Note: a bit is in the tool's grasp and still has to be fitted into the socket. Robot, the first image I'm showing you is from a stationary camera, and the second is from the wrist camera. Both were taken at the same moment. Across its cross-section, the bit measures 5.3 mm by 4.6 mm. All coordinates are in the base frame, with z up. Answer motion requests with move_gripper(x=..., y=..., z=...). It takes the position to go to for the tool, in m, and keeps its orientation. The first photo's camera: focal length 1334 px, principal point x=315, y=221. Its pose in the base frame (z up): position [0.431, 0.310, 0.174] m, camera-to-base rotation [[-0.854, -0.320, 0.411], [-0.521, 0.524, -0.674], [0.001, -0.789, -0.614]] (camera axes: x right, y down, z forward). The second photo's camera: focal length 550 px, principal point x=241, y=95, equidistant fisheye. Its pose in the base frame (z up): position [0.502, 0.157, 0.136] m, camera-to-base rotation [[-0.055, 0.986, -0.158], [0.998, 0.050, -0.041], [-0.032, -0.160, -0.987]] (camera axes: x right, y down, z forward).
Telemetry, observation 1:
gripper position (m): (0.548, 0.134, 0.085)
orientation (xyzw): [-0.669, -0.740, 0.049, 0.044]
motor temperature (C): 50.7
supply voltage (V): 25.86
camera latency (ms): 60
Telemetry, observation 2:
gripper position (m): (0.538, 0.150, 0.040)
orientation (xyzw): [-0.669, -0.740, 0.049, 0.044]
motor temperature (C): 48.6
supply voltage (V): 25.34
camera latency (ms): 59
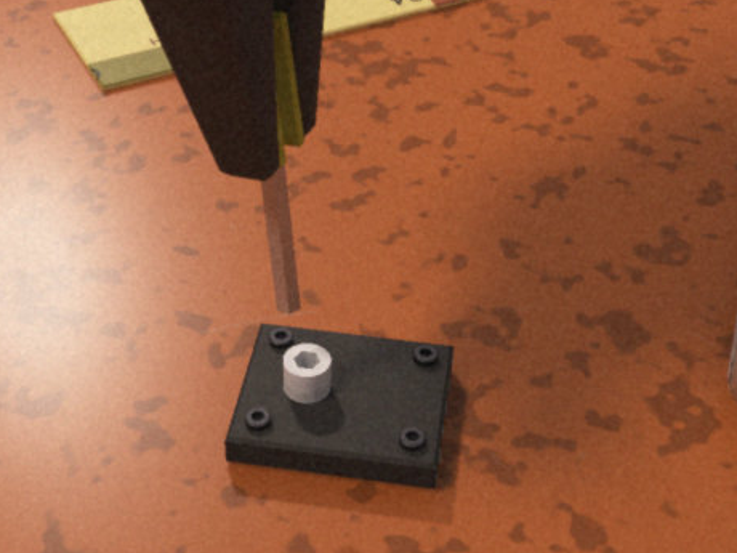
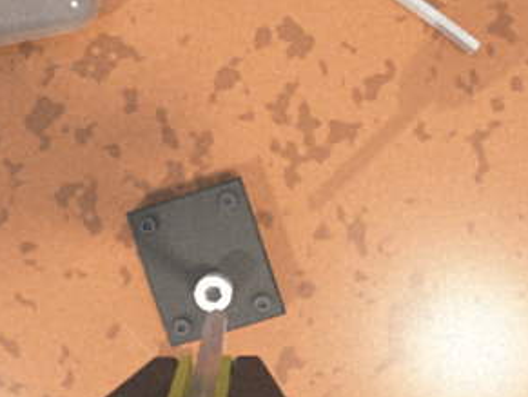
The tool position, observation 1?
(0.548, 0.134, 0.085)
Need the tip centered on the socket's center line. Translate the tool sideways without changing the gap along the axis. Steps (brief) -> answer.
Now at (0.538, 0.150, 0.040)
Move by (-0.003, -0.002, 0.000)
x: 0.538 - 0.003 = 0.535
y: 0.150 - 0.002 = 0.148
z: 0.040 + 0.000 = 0.040
So: move_gripper(x=0.535, y=0.148, z=0.040)
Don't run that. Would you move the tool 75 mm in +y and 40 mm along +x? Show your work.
Now at (0.538, 0.150, 0.040)
Move by (0.040, 0.075, 0.000)
x: 0.538 + 0.040 = 0.578
y: 0.150 + 0.075 = 0.225
z: 0.040 + 0.000 = 0.040
So: move_gripper(x=0.578, y=0.225, z=0.040)
